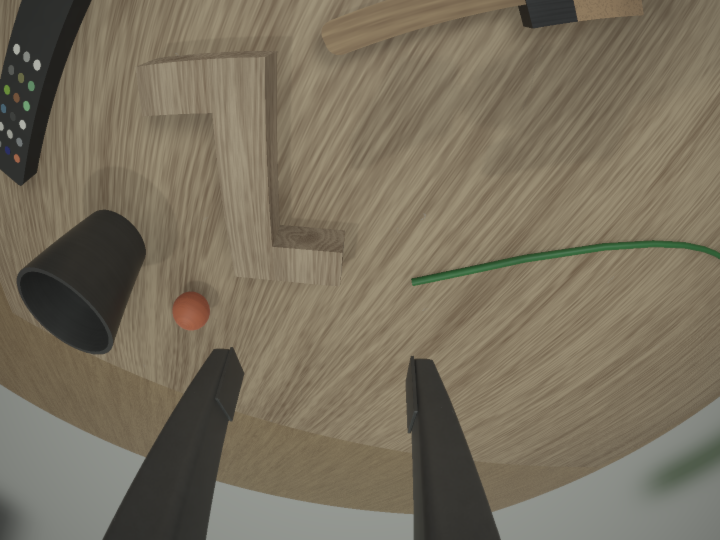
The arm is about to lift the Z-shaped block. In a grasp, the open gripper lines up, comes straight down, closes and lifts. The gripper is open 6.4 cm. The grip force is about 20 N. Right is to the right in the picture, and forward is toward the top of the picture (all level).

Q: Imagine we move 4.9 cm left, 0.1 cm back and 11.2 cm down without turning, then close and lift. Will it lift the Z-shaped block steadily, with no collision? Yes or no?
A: Yes
